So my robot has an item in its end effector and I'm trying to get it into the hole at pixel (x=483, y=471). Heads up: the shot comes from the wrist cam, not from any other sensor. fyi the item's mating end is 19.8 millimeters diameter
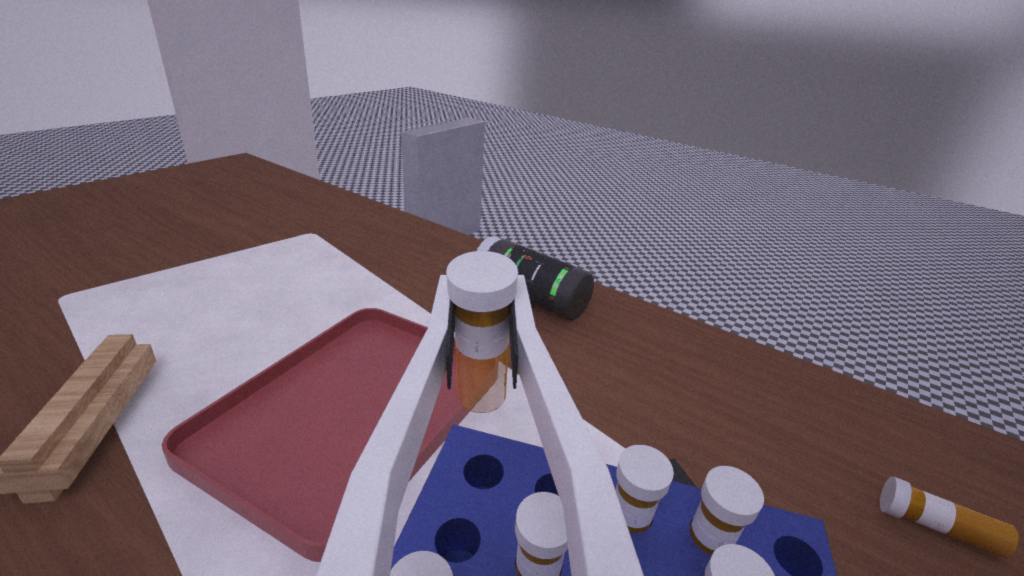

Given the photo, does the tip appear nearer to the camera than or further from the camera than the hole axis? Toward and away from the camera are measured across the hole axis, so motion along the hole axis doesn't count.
Nearer
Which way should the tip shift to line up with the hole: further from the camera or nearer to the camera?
Further
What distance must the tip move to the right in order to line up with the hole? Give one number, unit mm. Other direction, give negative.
1.8
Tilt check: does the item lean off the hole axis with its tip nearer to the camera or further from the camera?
Further
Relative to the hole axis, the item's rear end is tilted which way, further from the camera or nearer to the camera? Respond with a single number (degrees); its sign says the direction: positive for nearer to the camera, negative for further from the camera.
3
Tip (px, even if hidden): (482, 395)
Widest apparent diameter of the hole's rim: 41 px
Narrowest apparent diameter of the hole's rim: 35 px
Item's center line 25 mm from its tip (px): (482, 351)
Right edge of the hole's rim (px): (503, 471)
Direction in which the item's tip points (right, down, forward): [-0.04, 0.79, 0.61]
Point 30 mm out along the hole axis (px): (485, 432)
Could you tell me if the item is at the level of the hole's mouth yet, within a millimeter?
No
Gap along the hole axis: 70.7 mm
